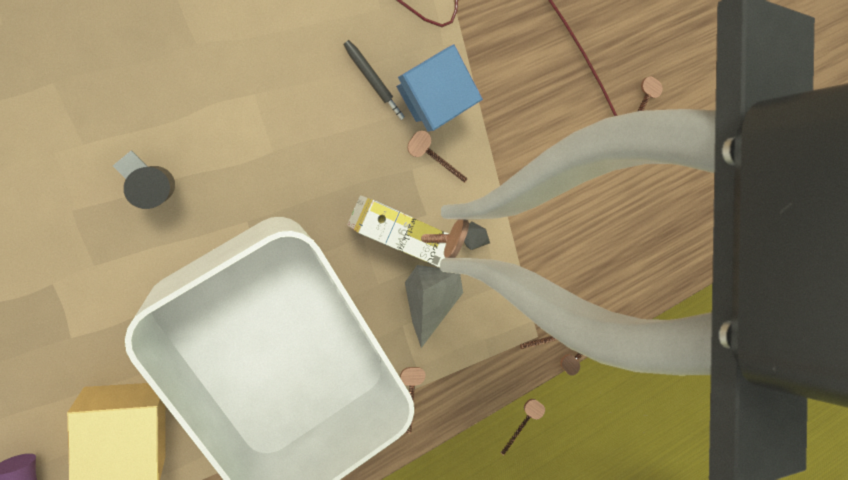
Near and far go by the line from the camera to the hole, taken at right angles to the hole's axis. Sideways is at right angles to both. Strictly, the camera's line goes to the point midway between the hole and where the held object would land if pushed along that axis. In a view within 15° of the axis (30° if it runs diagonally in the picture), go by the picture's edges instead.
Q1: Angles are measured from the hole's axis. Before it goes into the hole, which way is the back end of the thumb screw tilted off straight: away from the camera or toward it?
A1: The back end is tilted 3° toward the camera.
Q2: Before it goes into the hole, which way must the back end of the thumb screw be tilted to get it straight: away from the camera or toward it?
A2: The back end must be tilted 3° away from the camera.
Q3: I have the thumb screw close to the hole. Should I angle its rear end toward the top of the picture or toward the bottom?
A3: Bottom
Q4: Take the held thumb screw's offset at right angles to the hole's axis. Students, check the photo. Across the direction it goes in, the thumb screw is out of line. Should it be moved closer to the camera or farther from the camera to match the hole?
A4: Closer
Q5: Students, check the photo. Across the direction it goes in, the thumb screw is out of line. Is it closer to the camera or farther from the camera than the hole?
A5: Farther
